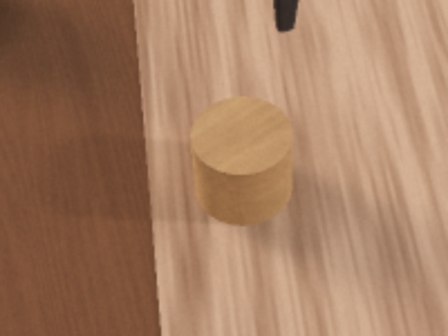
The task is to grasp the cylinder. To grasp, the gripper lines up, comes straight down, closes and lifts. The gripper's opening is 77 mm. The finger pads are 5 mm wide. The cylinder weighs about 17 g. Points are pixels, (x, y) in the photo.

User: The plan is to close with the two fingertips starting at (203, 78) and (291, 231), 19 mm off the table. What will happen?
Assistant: It's held firmly, and lifts cleanly.
